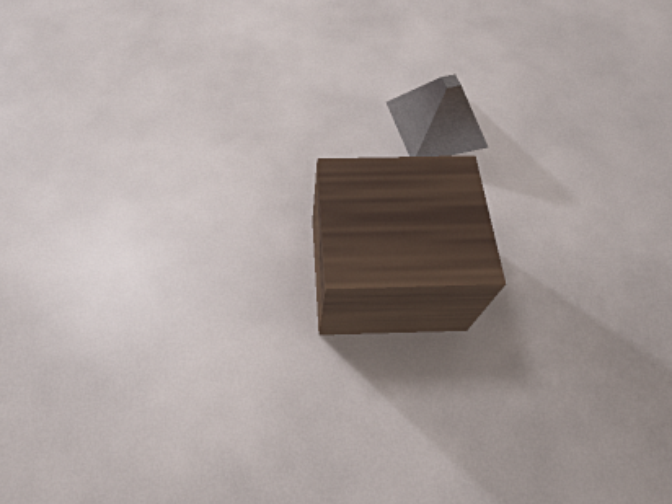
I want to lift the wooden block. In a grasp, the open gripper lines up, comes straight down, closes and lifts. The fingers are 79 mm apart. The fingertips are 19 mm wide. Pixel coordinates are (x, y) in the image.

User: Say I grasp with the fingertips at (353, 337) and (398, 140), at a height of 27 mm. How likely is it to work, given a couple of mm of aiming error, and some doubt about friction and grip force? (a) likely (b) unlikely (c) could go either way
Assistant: a
